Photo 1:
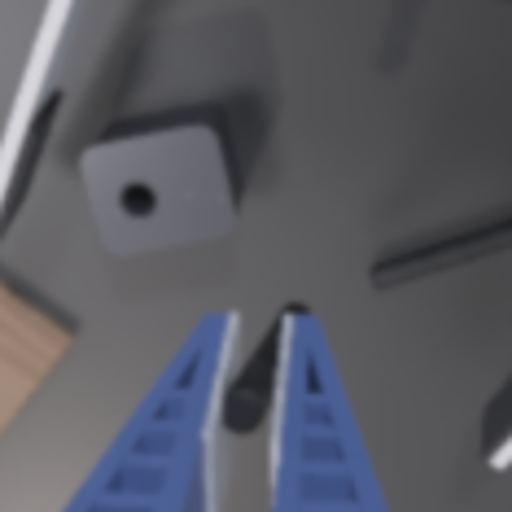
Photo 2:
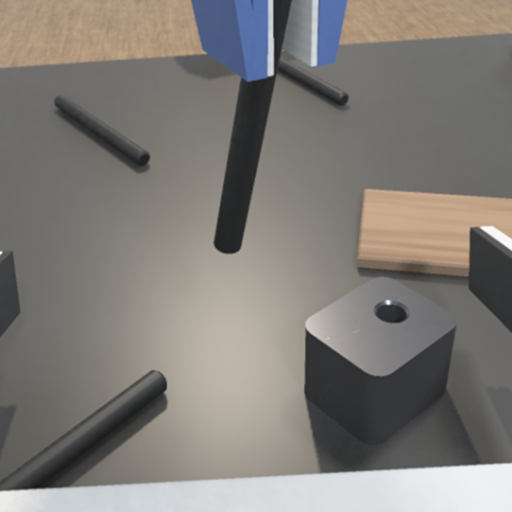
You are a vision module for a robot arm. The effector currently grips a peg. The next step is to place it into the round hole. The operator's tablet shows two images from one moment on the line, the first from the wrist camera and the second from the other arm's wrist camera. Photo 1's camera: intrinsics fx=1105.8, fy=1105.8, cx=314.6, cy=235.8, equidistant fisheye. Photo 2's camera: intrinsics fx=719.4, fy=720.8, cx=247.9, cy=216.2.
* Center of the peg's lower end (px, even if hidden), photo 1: (296, 316)
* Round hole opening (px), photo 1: (137, 200)
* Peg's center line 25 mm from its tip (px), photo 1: (280, 343)
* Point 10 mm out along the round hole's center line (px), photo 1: (128, 217)
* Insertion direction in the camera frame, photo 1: [0.02, -0.35, 0.94]
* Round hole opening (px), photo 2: (391, 311)
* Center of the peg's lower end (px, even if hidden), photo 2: (227, 246)
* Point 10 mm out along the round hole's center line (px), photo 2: (395, 273)
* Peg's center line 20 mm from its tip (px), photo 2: (241, 169)
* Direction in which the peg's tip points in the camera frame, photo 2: [-0.15, 0.72, 0.68]
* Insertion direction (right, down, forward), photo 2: [0.03, 0.85, 0.53]
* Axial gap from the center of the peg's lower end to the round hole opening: 1.84 cm
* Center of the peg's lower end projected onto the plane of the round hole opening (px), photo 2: (230, 318)
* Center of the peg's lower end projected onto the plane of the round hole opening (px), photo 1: (299, 276)

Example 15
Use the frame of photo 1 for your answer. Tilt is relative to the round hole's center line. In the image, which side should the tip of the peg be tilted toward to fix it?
Left

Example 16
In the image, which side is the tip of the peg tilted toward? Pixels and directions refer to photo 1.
Right

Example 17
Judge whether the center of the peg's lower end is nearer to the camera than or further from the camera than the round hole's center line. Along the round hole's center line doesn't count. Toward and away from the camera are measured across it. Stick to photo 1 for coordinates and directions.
Further

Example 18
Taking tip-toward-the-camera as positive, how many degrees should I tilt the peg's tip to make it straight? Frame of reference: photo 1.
13 degrees

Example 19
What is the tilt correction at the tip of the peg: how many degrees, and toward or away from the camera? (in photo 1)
13° toward the camera

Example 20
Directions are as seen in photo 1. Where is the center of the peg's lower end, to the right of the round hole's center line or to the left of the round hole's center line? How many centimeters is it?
3.36 cm right
